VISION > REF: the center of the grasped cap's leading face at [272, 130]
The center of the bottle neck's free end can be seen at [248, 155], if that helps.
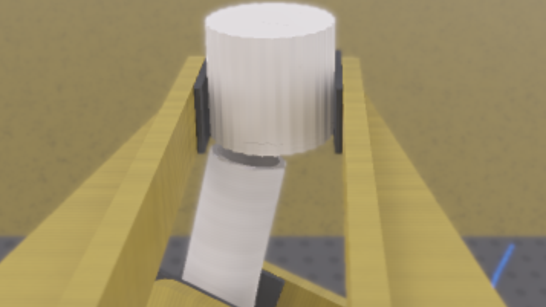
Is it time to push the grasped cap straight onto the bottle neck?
No. Tilt the grasped cap's tail end 13 degrees right and 7 degrees away from the camera, pivoting on its leading end. Shift the grasped cap 2.8 mm left and 1.0 mm toward the camera. Then push it straight on.
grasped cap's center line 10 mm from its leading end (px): [271, 69]
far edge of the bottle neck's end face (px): [251, 143]
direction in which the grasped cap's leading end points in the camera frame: [-0.01, 0.93, 0.37]
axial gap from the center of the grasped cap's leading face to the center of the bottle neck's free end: 4.4 mm
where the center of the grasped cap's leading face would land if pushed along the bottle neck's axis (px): [266, 156]
